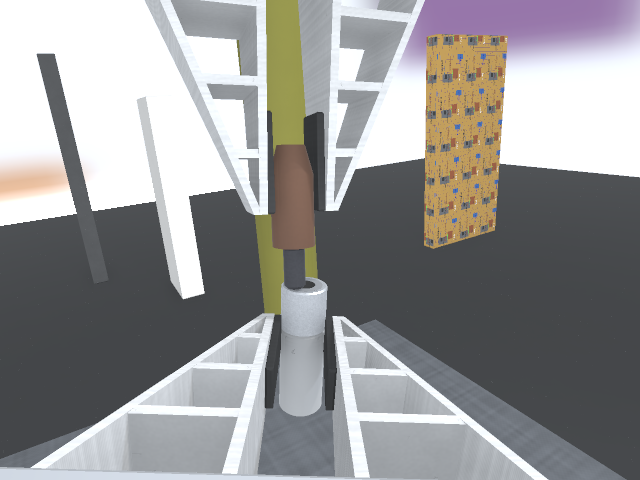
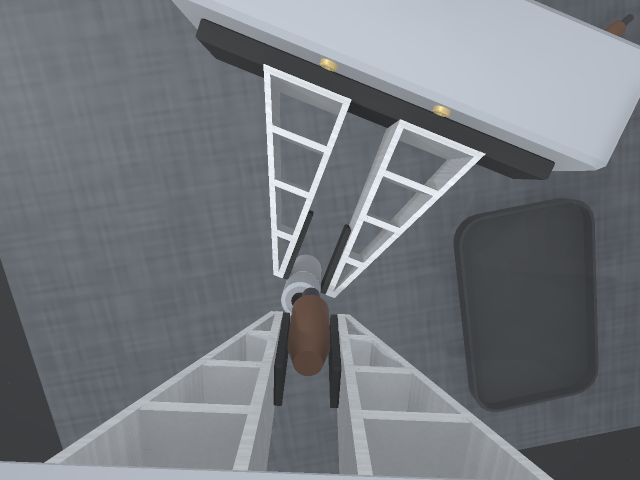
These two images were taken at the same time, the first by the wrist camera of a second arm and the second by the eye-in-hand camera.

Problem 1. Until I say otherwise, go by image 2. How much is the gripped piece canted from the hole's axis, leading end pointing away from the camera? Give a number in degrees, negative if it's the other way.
-7
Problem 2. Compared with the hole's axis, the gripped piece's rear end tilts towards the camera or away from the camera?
Away
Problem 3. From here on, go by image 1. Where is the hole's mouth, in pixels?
(304, 284)
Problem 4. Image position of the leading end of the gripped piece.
(295, 287)
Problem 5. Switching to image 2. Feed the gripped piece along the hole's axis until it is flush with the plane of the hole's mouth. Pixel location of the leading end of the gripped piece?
(311, 293)
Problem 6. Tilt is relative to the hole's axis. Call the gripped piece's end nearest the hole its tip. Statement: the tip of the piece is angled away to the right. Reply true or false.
false
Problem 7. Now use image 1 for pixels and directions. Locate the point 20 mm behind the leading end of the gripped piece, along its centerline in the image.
(292, 209)
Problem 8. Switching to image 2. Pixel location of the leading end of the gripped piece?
(311, 294)
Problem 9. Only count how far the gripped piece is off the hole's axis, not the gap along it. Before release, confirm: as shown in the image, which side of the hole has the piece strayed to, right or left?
Right
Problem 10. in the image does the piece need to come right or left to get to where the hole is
left
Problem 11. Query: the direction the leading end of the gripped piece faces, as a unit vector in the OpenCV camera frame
[0.00, -0.33, 0.94]
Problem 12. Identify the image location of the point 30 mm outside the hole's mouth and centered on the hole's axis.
(292, 343)
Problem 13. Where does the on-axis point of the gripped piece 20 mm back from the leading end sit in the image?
(309, 327)
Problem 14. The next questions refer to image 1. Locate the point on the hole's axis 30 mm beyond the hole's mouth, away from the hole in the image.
(308, 170)
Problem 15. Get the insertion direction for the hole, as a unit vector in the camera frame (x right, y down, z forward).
[-0.04, 0.96, 0.28]
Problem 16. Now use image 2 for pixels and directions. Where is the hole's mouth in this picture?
(300, 300)
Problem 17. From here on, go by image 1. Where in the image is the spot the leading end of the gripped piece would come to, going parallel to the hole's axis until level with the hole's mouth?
(295, 289)
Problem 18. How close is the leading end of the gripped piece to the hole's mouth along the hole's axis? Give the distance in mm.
0.5 mm
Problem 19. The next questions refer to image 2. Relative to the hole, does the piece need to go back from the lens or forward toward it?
Back from the lens, 2.9 mm.
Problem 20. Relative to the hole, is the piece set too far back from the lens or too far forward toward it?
Too far forward toward the lens, 2.9 mm.
